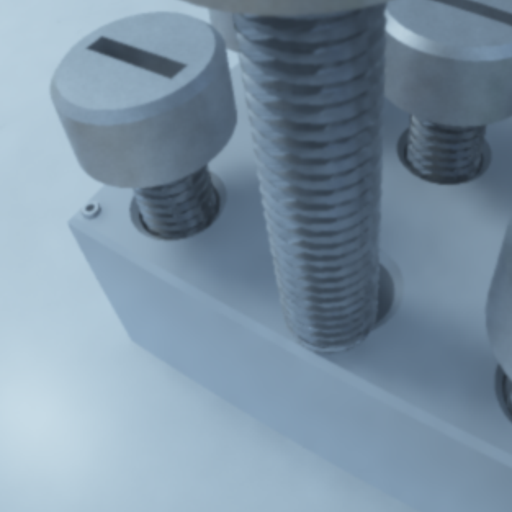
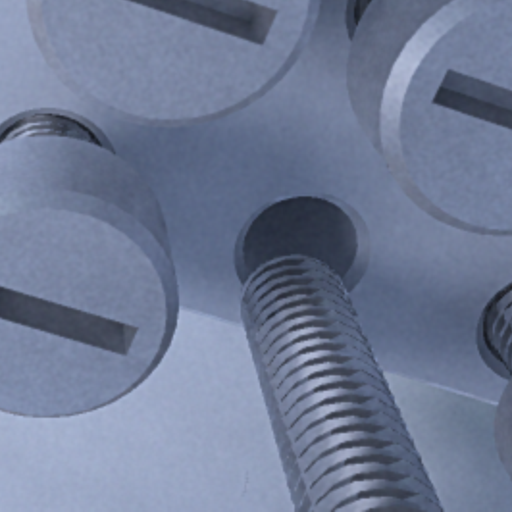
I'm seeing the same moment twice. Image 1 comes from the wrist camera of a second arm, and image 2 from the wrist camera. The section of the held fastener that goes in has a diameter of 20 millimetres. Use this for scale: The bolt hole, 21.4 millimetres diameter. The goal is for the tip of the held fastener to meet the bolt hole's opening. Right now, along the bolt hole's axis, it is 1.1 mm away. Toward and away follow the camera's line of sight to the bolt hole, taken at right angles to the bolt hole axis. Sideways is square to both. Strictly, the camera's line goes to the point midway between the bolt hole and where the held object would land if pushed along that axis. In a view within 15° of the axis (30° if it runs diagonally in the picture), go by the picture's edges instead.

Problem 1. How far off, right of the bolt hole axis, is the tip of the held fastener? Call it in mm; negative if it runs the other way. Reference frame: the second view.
-5.0
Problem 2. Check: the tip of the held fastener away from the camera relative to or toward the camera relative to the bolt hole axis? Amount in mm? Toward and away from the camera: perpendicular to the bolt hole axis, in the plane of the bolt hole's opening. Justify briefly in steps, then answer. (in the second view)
The second view: tip at (290, 296), bolt hole at (302, 253)
The first view: tip at (330, 314), bolt hole at (347, 285)
Let g be the gap along the axis, d the offset away from the second view's camera, and s the offset to the right in the second view
s ≈ -5.0 mm
In the second view it looks 6.7 mm out along the axis: 0.54 g + 0.84 d + 0.02 s = 6.7
In the first view it looks -6.1 mm out along the axis: 0.56 g - 0.82 d + 0.14 s = -6.1
Solving: g = 1.1 mm, d = 7.4 mm
=> away, 7.4 mm
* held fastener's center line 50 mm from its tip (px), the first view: (318, 143)
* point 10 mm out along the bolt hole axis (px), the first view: (346, 258)
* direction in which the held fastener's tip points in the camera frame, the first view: [0.02, 0.59, 0.81]
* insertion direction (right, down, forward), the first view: [0.02, 0.59, 0.80]
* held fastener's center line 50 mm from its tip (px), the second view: (360, 491)
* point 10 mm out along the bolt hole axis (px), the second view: (314, 282)
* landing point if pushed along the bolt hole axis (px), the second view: (289, 293)
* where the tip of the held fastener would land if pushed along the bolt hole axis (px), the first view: (330, 317)
